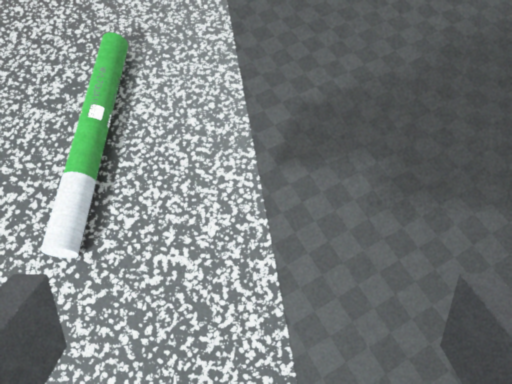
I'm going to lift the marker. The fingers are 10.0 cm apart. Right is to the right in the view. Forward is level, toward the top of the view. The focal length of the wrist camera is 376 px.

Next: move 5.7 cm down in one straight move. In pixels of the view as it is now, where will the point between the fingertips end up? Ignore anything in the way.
[254, 333]

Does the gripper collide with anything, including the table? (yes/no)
no

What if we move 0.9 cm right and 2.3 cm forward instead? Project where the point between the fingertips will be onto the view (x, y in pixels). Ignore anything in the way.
[285, 227]

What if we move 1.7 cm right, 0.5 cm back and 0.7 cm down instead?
[315, 337]

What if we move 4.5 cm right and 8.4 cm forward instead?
[383, 66]

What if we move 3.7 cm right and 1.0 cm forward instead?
[393, 274]

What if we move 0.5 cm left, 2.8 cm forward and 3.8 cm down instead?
[241, 249]

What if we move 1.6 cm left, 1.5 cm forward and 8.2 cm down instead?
[218, 304]

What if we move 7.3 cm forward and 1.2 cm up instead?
[254, 63]
